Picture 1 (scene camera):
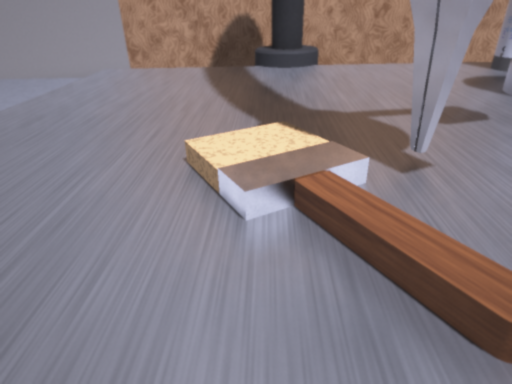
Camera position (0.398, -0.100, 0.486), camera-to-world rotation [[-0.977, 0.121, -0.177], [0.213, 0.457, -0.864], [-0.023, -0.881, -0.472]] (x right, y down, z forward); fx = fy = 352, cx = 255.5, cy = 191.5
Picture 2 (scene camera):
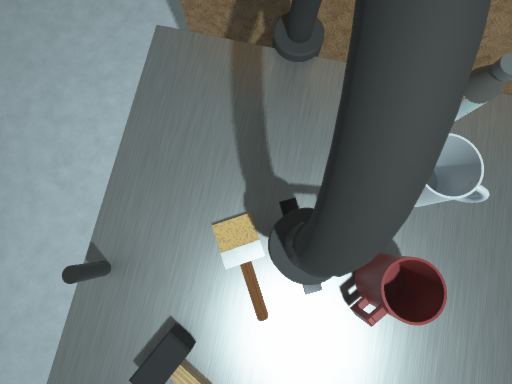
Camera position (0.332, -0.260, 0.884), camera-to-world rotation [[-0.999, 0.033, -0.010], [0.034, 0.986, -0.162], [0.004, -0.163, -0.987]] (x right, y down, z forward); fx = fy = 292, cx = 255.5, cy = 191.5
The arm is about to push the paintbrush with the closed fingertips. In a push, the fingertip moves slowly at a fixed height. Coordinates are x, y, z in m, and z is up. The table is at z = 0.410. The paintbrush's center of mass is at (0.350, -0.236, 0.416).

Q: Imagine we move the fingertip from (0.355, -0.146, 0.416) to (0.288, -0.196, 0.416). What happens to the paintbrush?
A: It slides, and turns counterclockwise by about 35° (seen from above).
